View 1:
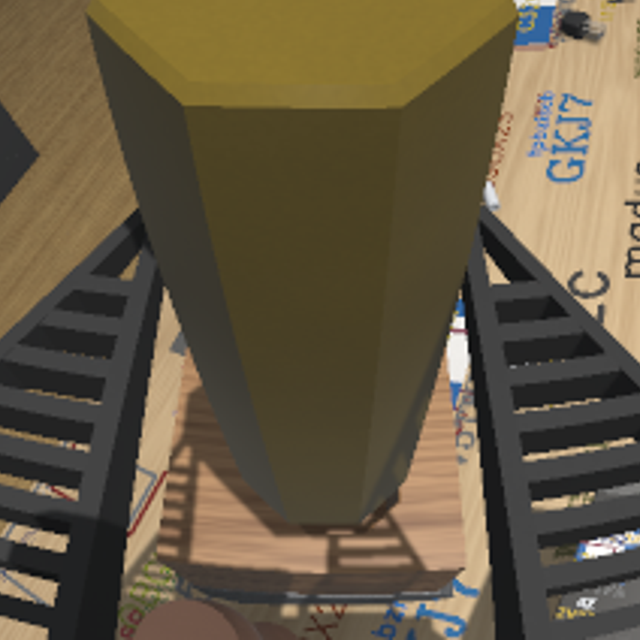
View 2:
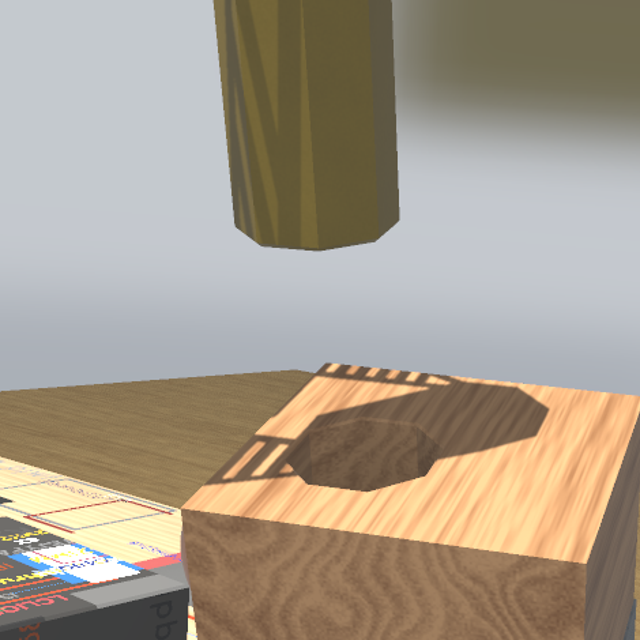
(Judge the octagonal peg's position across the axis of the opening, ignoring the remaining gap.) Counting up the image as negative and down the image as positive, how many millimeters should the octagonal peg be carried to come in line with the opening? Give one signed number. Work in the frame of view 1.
-10.1 mm
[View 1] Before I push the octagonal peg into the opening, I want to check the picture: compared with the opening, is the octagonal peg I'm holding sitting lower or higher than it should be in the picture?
lower
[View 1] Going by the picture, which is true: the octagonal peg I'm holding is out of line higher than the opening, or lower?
lower
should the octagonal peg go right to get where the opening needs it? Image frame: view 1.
yes
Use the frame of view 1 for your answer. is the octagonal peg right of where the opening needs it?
no
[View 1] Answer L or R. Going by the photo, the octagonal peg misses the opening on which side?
L
